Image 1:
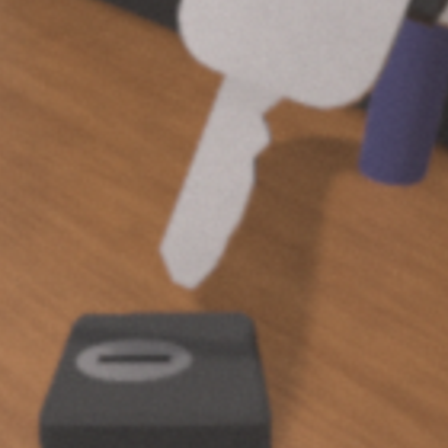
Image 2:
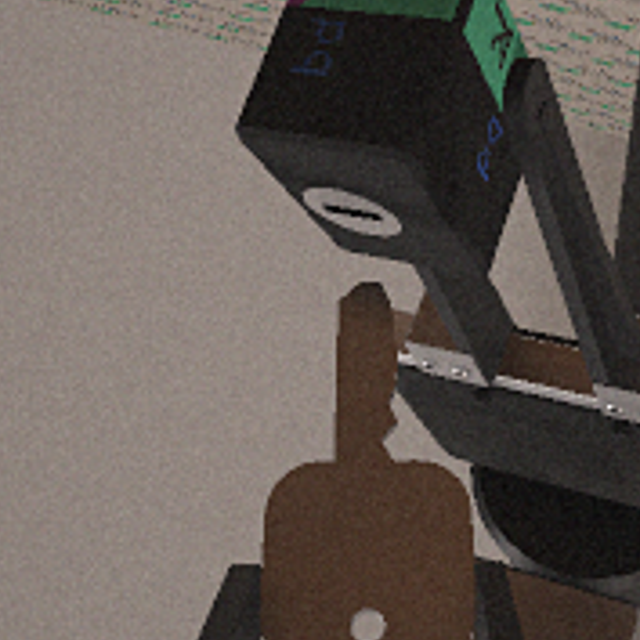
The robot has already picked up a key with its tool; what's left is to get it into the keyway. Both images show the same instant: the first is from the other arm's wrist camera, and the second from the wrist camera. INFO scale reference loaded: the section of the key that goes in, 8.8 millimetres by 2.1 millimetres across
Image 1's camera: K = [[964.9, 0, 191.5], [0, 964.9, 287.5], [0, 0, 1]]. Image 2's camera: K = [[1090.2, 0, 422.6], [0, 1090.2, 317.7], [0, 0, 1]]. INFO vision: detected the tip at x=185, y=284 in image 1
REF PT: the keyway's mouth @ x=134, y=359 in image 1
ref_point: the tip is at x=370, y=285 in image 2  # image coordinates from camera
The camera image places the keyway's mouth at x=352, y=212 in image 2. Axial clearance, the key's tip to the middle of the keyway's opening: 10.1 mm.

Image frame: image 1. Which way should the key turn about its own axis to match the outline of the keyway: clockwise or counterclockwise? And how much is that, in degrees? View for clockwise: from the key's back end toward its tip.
Counterclockwise, 18°

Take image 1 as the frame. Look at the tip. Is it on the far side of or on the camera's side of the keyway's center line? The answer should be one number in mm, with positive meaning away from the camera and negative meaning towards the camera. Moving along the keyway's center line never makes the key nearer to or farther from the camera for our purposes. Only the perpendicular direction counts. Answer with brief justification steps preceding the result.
Image 1: tip at x=185, y=284, keyway at x=134, y=359
Image 2: tip at x=370, y=285, keyway at x=352, y=212
Let g be the gap along the axis, d the offset away from image 1's camera, and s the offset to the right in image 1
s ≈ 6.7 mm
In image 1 it looks 9.2 mm out along the axis: 0.94 g + 0.35 d - 0.01 s = 9.2
In image 2 it looks 8.4 mm out along the axis: 0.95 g - 0.28 d - 0.17 s = 8.4
Solving: g = 10.0 mm, d = -0.3 mm
Answer: -0.3

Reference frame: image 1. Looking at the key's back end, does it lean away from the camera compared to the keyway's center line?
Yes
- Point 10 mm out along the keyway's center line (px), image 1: x=131, y=285
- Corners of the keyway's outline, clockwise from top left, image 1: x=98, y=356, x=170, y=355, x=170, y=363, x=96, y=363
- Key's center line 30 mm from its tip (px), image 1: x=273, y=54
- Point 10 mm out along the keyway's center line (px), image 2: x=328, y=275
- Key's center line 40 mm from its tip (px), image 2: x=368, y=575
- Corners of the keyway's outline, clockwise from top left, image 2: x=319, y=203, x=377, y=213, x=384, y=221, x=327, y=211
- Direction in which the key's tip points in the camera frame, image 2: [-0.01, -0.89, 0.45]
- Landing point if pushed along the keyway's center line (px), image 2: x=394, y=219
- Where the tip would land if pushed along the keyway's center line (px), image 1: x=186, y=359

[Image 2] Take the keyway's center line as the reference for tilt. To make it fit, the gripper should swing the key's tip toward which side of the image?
Right

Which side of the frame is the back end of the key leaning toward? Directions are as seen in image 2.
Right
